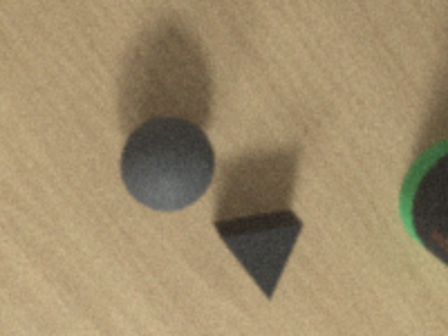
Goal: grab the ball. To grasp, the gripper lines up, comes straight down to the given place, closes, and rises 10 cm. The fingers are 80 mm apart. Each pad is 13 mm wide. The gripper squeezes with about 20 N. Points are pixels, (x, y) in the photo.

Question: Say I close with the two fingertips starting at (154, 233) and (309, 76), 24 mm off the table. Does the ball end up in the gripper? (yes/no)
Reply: no
